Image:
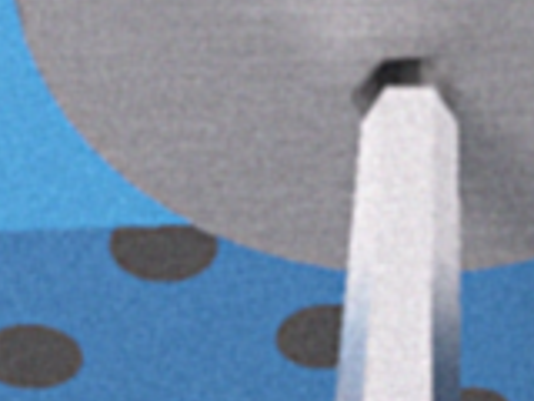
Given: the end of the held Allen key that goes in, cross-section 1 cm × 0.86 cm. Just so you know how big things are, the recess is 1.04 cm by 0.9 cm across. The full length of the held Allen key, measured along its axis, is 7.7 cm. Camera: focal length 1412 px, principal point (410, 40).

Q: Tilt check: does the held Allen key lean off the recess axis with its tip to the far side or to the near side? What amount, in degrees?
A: 11° to the far side
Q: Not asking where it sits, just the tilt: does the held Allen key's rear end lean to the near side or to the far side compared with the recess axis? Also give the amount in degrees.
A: 11° to the near side
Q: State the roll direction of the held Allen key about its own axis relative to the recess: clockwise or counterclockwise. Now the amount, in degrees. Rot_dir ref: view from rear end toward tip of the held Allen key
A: 2° counterclockwise
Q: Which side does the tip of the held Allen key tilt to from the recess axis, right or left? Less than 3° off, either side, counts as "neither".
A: right
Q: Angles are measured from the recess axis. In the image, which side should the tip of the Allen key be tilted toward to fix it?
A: Left
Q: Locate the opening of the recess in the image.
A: (406, 96)
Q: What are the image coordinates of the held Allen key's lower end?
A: (410, 121)
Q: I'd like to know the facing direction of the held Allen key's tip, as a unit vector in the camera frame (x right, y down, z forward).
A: [0.02, -0.47, 0.88]
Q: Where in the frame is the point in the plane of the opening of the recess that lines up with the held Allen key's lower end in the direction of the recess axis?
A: (406, 95)
